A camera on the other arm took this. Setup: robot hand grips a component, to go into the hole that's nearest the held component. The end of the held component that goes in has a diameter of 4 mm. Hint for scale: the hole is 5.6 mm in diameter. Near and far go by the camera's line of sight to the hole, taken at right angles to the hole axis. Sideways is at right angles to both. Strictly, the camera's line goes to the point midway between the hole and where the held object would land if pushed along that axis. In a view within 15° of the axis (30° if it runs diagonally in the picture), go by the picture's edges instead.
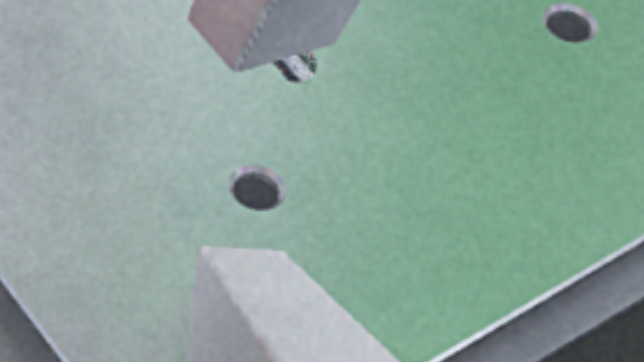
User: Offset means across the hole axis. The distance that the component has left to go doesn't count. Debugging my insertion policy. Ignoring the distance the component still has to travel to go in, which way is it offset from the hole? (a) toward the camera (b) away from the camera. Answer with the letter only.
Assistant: a
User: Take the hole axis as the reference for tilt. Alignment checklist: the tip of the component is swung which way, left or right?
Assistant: right
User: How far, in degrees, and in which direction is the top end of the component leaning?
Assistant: 24° to the left
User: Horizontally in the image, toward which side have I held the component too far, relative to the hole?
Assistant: The right.
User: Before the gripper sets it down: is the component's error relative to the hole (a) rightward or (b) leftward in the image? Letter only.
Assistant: a
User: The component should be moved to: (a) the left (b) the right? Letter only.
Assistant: a
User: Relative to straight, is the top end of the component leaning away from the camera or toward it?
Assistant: It leans 23 degrees toward the camera.
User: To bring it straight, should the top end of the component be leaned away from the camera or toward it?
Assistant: Lean it 23 degrees away from the camera.
